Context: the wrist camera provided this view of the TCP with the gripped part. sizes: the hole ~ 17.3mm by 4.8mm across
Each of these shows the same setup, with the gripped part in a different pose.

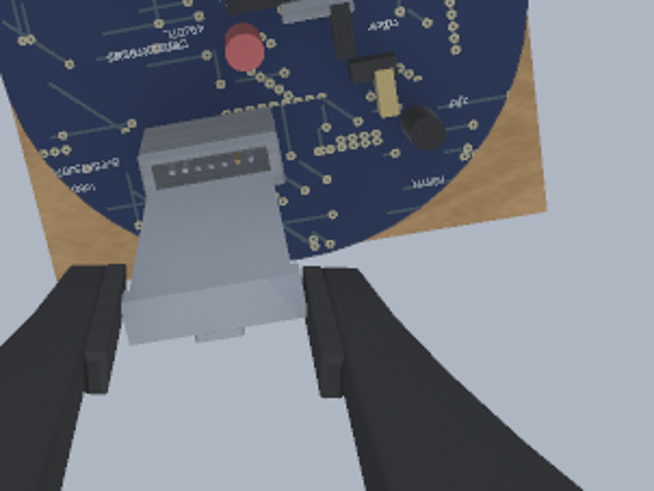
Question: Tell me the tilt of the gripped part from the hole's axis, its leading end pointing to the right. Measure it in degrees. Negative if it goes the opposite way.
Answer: 0

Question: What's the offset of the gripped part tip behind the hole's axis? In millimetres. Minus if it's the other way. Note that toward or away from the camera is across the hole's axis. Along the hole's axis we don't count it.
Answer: 0.0

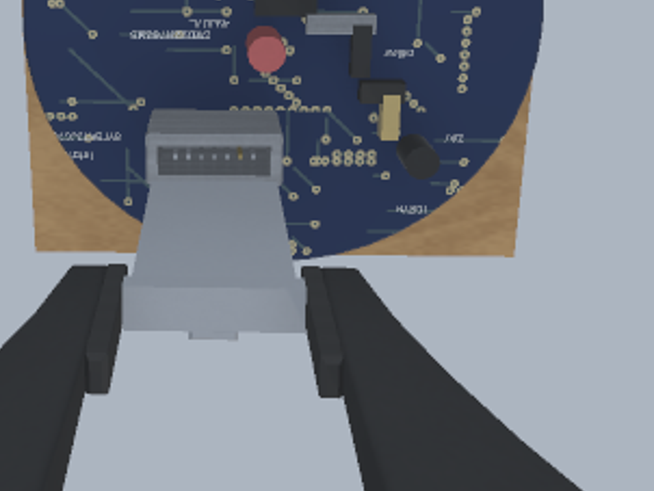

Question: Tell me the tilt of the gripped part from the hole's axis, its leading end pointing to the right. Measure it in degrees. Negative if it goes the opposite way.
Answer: 0

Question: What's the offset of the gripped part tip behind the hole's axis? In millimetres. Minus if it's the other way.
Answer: 0.0

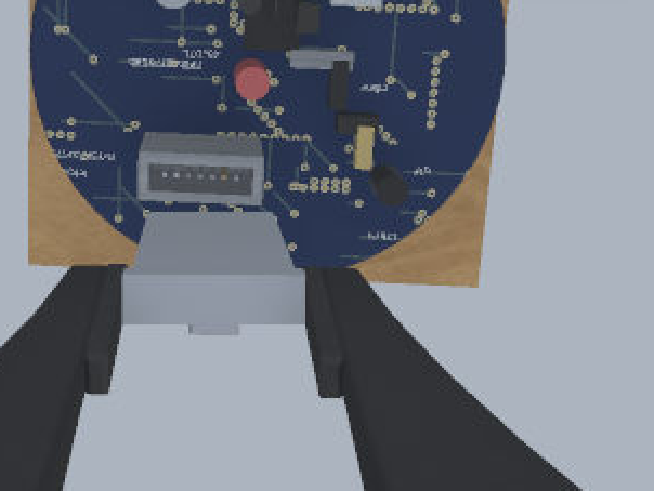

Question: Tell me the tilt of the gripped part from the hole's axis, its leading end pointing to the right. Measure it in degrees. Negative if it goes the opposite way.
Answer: -1

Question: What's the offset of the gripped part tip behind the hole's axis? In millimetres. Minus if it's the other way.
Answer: -0.8

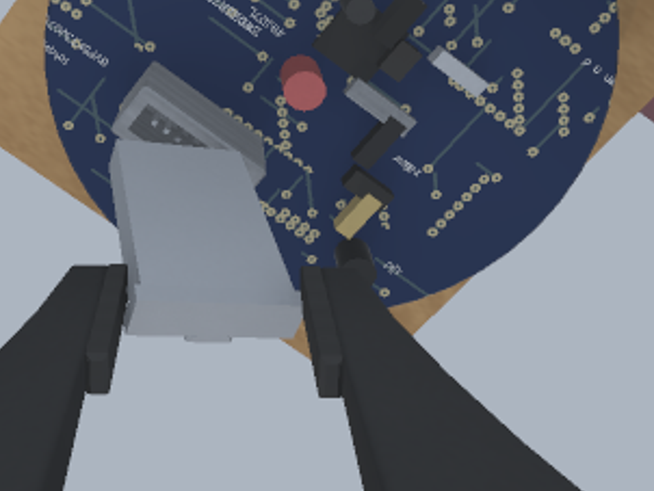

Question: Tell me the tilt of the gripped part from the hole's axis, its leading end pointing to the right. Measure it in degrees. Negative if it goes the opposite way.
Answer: -17

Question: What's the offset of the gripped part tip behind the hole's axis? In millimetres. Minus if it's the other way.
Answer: -0.4

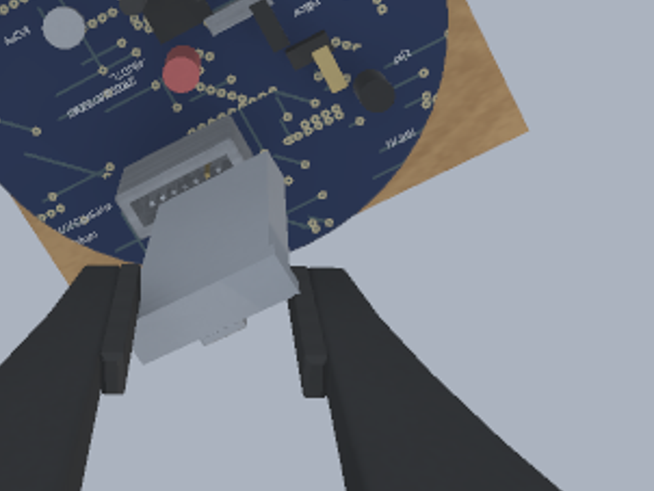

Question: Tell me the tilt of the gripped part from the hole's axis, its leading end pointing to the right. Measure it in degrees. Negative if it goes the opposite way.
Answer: 3

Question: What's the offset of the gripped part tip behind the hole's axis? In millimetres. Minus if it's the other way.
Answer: -6.5

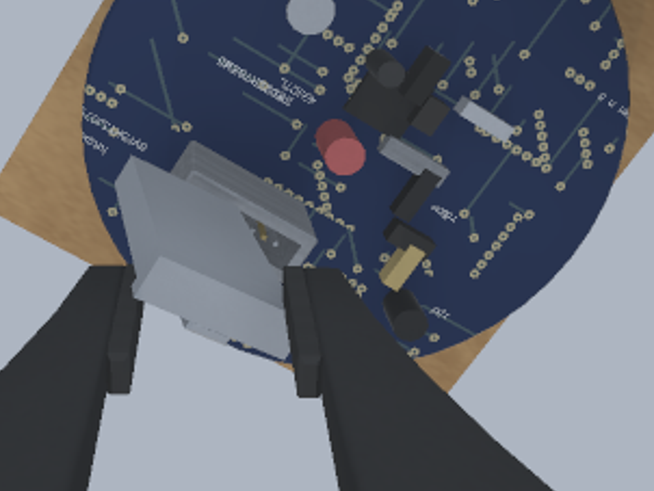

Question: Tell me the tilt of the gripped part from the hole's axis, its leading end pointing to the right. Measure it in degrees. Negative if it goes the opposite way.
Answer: -11

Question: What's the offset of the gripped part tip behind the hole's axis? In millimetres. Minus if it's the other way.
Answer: -7.0

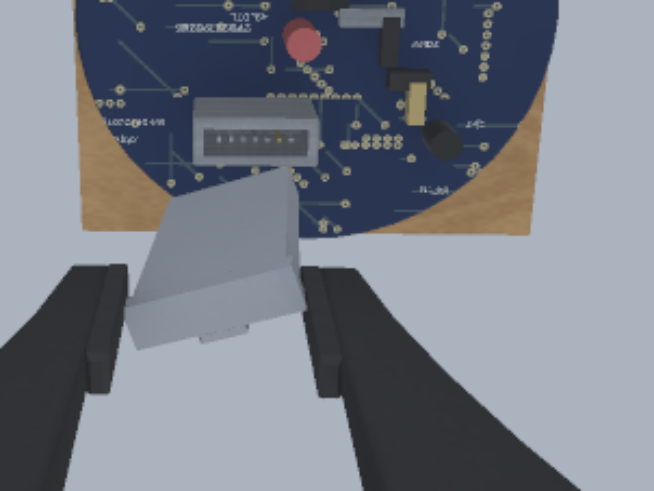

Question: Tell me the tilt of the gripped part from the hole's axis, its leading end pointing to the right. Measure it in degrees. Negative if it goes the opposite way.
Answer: 6

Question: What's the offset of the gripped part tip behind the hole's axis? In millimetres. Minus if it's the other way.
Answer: -1.2

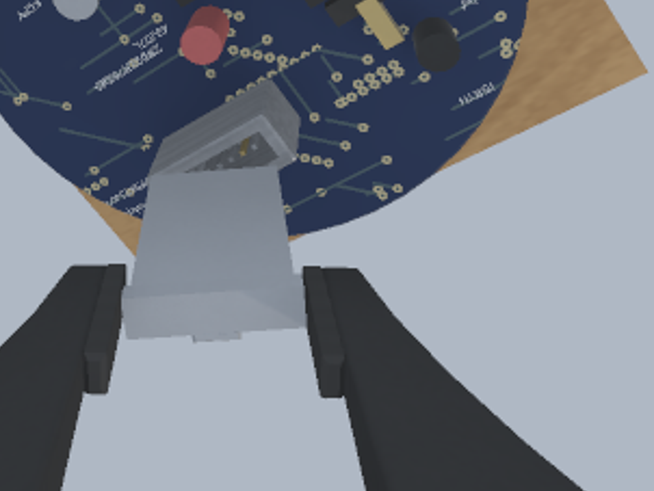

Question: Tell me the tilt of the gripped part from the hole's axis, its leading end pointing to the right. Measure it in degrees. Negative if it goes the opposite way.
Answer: -7

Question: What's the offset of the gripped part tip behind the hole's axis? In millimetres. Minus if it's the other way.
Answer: 0.0
